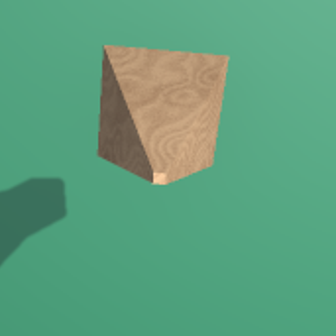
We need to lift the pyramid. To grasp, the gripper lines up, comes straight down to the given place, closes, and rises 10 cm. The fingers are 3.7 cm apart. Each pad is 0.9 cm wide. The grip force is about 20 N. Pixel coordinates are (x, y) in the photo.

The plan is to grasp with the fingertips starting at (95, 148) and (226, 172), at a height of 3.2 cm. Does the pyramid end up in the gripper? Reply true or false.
true
